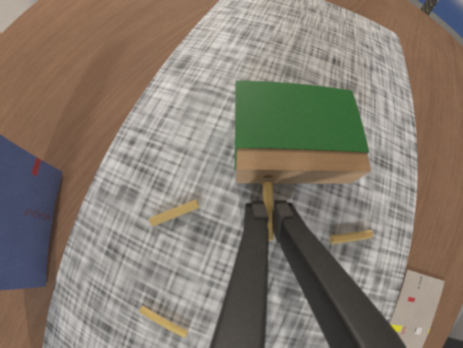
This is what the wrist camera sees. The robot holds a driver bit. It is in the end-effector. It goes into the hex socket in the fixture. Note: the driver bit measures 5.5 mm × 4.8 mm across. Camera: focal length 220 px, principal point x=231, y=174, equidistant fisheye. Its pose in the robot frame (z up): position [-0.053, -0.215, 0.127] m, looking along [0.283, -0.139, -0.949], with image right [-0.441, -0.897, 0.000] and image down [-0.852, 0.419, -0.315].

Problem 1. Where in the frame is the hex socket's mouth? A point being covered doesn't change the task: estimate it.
x=268, y=176
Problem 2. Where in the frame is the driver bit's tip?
x=267, y=182
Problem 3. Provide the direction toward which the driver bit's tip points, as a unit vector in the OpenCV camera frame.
[0.01, -0.97, 0.25]
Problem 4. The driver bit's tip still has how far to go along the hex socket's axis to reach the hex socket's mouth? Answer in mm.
1.8 mm
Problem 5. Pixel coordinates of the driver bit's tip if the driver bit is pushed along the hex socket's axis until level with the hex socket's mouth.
x=267, y=179
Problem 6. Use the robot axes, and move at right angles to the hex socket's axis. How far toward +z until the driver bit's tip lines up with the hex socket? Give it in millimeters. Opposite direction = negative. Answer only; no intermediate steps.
+4.4
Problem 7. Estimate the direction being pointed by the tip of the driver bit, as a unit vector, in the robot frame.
[0.89, -0.45, 0.06]
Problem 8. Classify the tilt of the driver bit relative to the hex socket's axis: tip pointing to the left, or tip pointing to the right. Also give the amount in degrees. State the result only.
right, 1°
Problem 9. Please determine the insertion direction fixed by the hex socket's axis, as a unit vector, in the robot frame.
[0.89, -0.45, 0.00]
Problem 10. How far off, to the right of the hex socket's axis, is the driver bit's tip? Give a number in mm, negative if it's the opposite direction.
-0.5
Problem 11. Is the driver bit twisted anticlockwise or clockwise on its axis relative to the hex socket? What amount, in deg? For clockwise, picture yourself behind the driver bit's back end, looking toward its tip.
Hard to tell from this view: probably between 33° clockwise and 13° anticlockwise. A closer look or another angle would help.
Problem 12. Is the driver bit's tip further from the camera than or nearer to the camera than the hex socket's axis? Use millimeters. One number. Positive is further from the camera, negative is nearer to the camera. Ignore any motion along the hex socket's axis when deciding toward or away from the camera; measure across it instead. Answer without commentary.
+4.4
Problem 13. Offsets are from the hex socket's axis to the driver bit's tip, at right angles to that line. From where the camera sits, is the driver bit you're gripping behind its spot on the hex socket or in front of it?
Behind
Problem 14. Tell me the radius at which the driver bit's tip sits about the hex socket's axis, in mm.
4.5 mm
